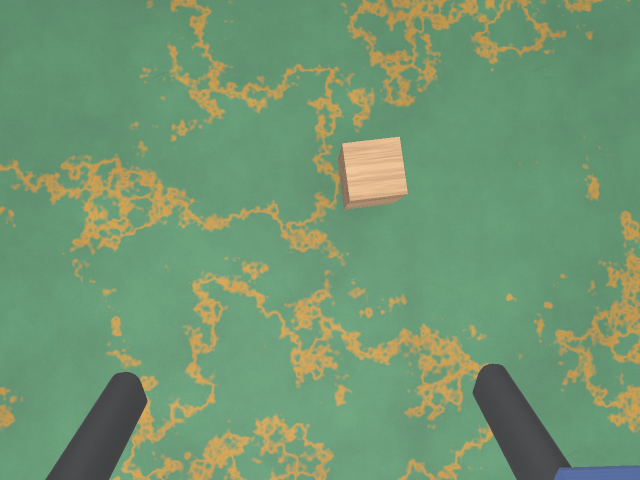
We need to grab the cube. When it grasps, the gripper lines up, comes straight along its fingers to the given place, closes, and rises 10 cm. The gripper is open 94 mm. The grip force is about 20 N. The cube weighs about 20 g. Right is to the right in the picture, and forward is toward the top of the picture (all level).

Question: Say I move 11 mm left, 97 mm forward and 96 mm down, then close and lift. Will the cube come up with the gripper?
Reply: No.

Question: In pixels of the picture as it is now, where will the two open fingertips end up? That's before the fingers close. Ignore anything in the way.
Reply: (214, 155) and (372, 154)
